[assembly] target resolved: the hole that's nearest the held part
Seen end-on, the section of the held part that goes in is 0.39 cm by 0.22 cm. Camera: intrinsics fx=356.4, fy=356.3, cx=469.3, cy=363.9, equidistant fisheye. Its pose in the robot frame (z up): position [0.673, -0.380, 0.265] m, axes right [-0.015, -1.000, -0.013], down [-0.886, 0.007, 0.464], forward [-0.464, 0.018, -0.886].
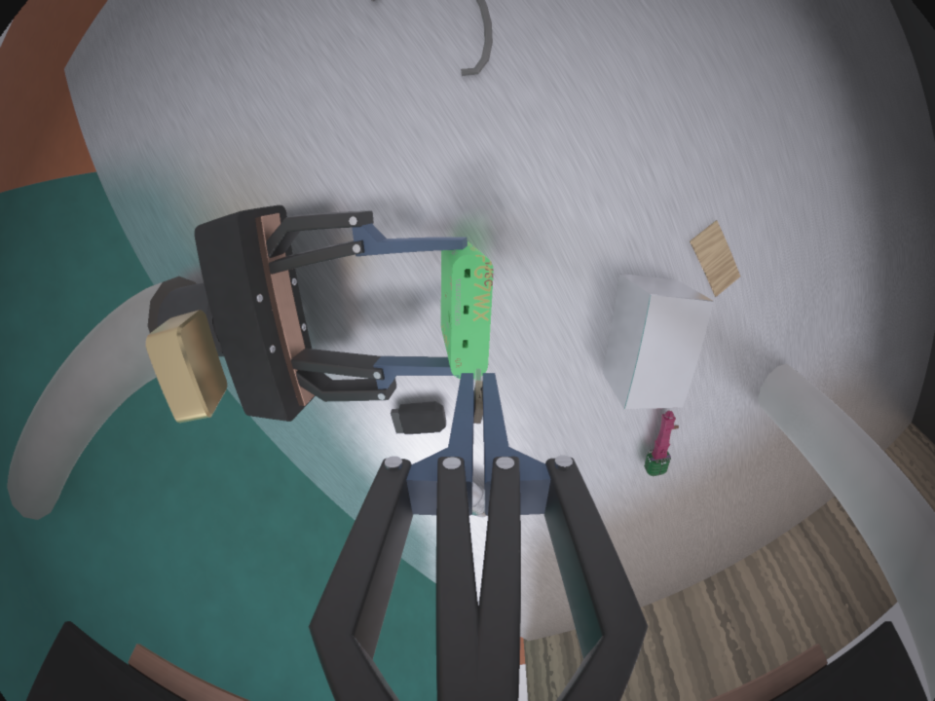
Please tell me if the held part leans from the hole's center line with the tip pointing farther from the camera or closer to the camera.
Farther

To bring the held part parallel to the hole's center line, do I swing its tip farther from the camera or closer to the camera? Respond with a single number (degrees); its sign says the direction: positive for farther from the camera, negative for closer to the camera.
-5
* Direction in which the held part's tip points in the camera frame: [0.02, -0.44, 0.90]

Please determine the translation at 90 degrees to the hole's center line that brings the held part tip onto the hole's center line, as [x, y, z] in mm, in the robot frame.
[2.6, 1.8, 0.3]

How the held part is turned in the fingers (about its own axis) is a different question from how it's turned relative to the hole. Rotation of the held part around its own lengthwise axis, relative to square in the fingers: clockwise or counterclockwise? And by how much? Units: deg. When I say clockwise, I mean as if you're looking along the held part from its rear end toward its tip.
Unclear from this view: probably between 17° clockwise and 17° counterclockwise. A closer look or another angle would help.
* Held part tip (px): [478, 372]

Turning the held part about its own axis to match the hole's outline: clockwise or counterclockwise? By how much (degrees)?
Can't tell exactly from this view: probably between 16° clockwise and 17° counterclockwise. A closer look or another angle would help.

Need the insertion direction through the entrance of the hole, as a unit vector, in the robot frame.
[0.00, 0.17, -0.98]

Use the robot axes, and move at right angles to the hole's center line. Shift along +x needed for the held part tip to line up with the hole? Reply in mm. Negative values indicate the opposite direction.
2.6
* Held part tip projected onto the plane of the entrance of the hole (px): [468, 348]
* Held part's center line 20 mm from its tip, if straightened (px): [487, 396]

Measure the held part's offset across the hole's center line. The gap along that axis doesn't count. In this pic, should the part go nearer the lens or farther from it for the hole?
Nearer
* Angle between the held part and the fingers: 0°

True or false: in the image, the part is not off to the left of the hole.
True

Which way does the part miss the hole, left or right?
right
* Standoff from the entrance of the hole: 25.2 mm
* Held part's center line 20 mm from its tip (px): [478, 395]
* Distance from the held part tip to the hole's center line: 3.2 mm
